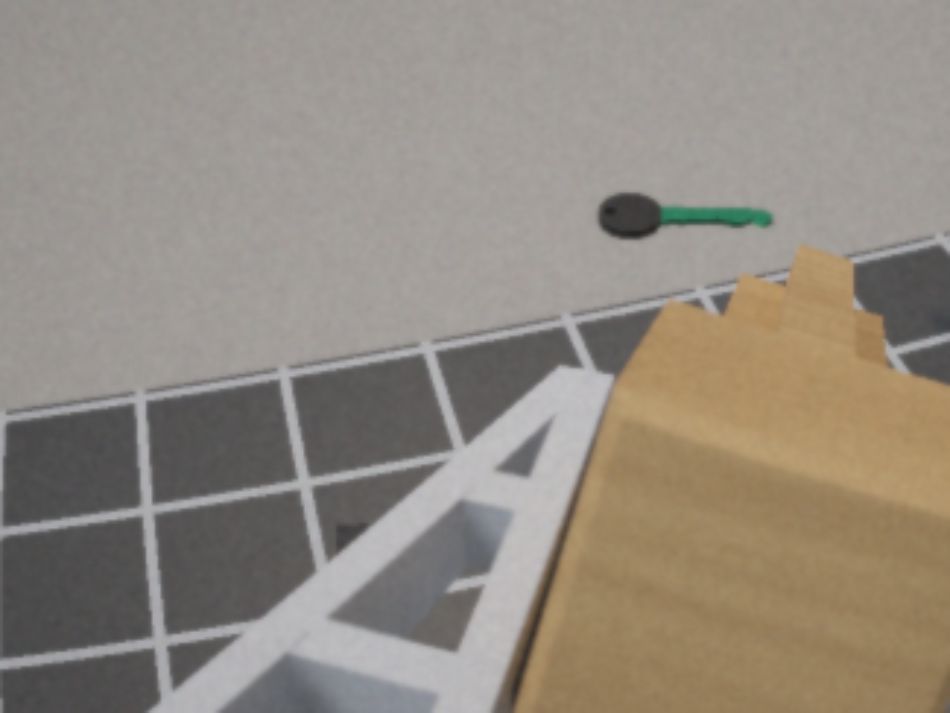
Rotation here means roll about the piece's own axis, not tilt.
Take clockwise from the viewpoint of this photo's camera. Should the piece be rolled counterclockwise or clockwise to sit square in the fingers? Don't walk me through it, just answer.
Counterclockwise
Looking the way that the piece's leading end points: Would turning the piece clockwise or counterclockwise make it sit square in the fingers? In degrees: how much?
Counterclockwise, 8°
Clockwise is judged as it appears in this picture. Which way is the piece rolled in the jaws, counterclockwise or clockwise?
Clockwise
